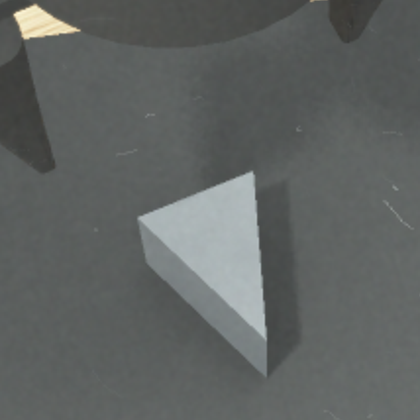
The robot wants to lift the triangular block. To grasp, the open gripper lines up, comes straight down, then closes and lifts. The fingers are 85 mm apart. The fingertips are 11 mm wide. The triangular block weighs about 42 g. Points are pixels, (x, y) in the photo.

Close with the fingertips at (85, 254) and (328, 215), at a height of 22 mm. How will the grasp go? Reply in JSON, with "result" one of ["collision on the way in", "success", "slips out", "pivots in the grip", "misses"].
{"result": "success"}
